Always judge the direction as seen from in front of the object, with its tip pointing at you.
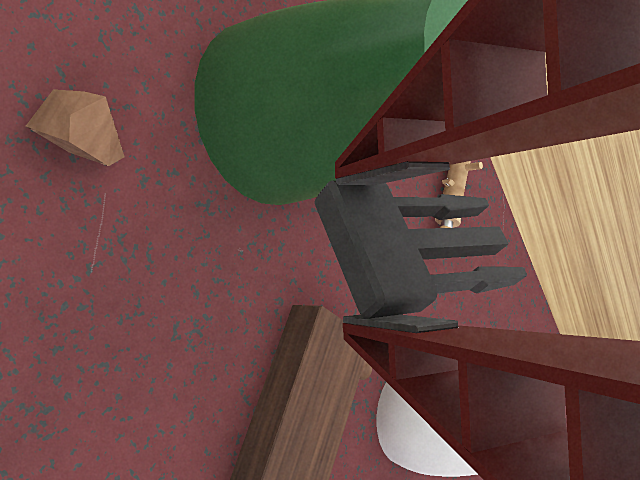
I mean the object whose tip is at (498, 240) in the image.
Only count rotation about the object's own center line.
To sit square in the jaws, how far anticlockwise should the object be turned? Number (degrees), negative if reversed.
30.2

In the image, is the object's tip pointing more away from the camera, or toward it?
away
